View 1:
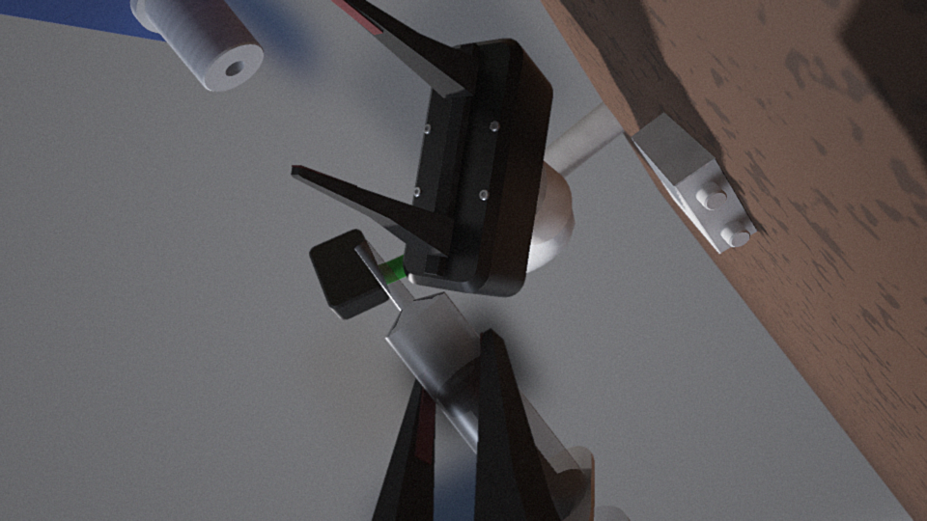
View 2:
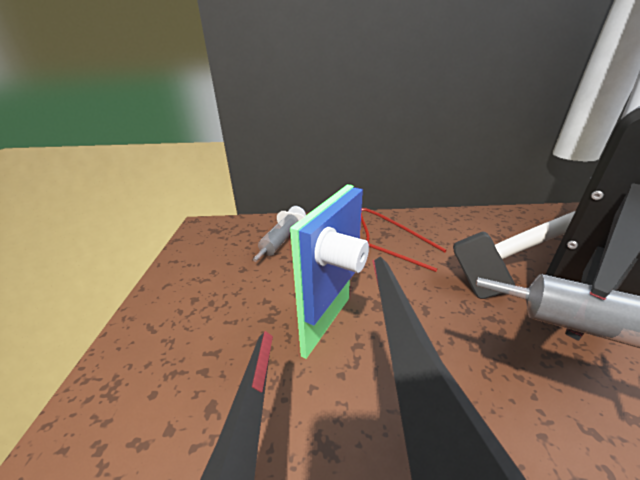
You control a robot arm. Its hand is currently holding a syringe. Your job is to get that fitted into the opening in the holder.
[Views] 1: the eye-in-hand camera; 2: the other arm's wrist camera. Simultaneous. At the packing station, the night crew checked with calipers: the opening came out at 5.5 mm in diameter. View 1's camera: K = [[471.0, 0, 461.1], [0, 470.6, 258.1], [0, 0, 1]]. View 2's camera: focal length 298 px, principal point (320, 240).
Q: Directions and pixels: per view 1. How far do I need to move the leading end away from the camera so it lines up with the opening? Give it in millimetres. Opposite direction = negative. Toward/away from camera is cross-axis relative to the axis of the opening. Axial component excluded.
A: 3
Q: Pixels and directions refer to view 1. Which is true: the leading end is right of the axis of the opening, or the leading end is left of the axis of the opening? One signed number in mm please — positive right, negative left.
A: -4
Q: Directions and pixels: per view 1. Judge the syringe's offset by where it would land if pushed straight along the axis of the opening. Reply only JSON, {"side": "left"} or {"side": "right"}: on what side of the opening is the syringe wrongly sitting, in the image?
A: {"side": "left"}
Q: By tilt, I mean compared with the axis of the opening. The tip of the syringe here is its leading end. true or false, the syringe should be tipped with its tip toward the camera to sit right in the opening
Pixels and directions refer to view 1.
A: true
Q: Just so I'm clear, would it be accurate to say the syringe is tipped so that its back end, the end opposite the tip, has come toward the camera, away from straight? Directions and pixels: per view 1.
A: Yes
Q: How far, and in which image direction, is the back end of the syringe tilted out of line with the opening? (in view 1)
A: 2° to the left
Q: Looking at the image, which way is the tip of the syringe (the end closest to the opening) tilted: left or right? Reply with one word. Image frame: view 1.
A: right
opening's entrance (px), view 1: (235, 68)
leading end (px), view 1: (361, 244)
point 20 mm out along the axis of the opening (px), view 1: (287, 132)
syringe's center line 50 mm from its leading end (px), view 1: (479, 397)
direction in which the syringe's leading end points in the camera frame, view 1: [-0.61, -0.79, -0.03]
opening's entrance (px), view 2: (362, 257)
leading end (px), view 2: (476, 281)
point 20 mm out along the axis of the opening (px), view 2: (399, 268)
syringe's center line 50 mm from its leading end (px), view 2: (618, 316)
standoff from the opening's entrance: 54 mm
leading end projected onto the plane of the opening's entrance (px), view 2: (365, 250)
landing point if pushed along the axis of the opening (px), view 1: (219, 72)
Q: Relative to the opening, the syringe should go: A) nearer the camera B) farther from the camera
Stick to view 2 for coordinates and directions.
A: A
